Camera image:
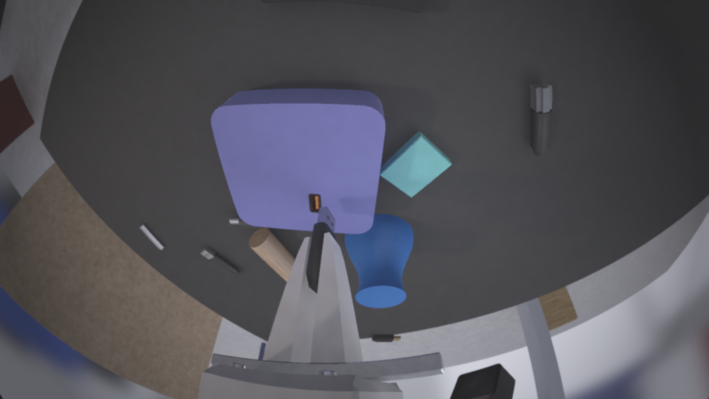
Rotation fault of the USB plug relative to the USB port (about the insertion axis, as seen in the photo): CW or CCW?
CCW
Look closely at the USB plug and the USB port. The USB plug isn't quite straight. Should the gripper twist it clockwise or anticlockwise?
clockwise
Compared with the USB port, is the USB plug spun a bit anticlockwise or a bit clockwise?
anticlockwise
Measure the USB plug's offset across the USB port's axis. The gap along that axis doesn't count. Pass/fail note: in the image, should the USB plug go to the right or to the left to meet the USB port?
To the left
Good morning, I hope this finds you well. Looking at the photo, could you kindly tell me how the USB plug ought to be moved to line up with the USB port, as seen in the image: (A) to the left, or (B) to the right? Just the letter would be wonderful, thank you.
A
